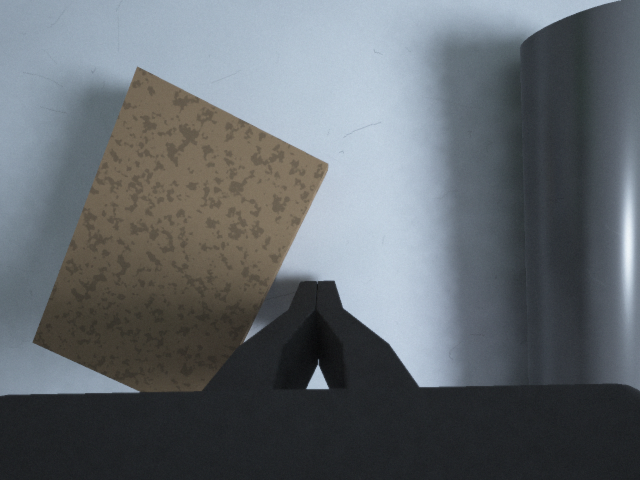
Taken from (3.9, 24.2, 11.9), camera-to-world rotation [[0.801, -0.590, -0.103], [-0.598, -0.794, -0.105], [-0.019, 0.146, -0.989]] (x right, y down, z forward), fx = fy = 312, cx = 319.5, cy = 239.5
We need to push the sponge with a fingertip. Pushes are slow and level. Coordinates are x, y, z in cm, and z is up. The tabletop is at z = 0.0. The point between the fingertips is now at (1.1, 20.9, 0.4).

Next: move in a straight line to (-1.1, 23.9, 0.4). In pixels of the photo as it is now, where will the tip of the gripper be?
(225, 278)

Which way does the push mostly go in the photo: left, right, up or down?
left

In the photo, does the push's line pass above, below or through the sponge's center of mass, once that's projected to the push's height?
Below it

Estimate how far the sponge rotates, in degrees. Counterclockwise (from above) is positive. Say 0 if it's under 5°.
-10

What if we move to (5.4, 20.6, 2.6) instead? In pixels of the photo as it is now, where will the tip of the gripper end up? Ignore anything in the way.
(435, 261)

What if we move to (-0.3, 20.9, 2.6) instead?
(281, 355)

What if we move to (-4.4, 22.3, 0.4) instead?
(187, 359)
